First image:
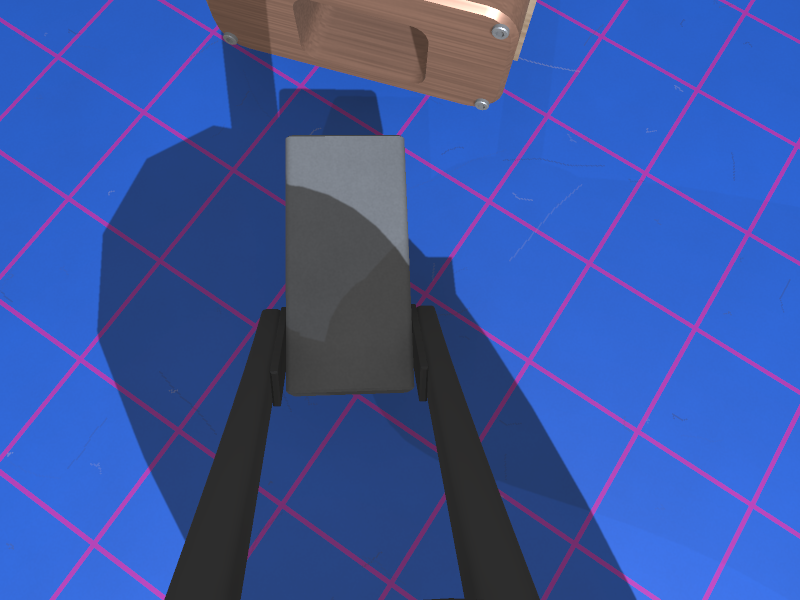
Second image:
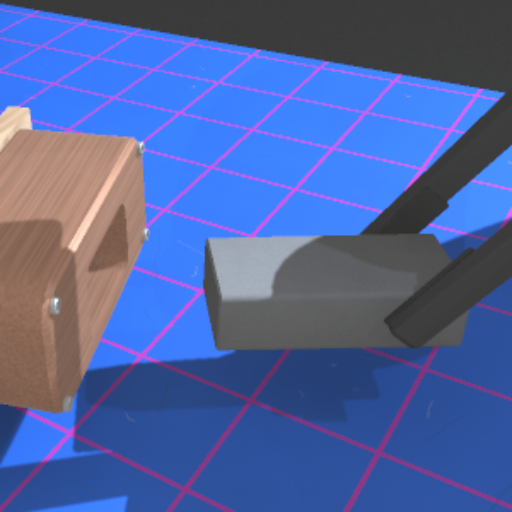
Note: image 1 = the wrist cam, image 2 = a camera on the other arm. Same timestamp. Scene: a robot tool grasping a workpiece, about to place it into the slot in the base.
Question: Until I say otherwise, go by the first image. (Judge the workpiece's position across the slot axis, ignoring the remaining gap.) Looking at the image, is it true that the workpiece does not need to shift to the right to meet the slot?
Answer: Yes
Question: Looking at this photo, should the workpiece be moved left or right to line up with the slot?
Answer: It should be moved left.
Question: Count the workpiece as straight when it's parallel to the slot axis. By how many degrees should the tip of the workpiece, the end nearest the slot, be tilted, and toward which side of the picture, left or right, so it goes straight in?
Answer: 18° to the right
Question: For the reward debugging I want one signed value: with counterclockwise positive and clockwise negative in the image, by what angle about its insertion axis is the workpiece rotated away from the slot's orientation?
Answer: -4°
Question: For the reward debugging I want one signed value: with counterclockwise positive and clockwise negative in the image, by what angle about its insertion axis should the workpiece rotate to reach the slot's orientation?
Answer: 4°
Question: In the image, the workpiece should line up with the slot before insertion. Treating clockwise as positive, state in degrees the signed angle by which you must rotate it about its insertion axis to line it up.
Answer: -4°
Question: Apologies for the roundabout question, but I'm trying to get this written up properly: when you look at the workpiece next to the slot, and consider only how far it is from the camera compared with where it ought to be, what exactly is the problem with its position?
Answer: It's too far from the camera
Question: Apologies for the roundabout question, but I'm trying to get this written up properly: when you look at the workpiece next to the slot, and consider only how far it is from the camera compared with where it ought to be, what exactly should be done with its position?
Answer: Move it closer to the camera
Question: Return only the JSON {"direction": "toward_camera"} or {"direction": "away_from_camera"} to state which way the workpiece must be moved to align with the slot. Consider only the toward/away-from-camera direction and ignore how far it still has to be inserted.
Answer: {"direction": "toward_camera"}
